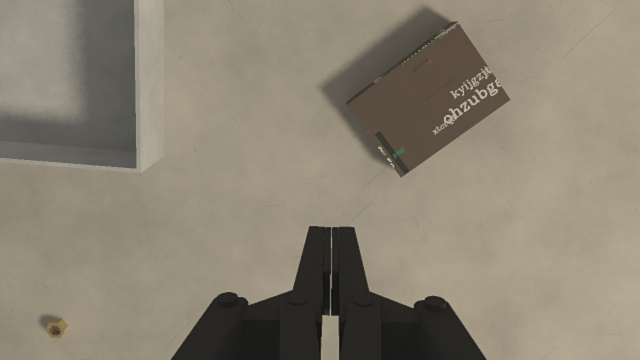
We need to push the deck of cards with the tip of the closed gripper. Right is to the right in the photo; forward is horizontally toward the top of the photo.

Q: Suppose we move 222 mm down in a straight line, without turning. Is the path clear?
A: No.
